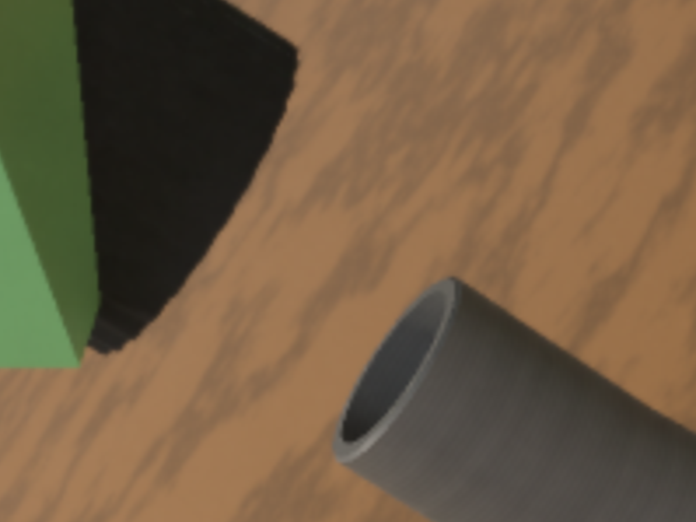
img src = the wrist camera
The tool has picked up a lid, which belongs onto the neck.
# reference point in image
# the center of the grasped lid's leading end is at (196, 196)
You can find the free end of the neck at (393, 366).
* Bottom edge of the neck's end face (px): (333, 458)
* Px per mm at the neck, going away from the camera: 4.5
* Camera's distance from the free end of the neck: 11.9 cm
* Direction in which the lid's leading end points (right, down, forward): [0.79, 0.52, 0.33]
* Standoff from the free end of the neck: 15 mm
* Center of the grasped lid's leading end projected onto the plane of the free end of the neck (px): (434, 352)
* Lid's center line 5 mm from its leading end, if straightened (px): (113, 141)

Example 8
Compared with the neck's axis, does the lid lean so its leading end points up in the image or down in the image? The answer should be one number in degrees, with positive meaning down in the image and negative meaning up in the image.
-2

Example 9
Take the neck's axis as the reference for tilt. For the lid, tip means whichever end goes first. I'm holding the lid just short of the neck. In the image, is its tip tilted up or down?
Up

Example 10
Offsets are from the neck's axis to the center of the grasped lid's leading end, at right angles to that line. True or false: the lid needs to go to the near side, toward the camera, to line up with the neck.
False

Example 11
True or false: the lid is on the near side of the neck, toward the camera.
True

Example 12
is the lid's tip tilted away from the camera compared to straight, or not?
yes

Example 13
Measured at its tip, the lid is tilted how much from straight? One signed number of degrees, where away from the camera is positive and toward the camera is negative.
+4°

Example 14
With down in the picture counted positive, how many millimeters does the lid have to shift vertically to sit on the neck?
2 mm

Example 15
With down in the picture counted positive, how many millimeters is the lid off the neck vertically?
-2 mm
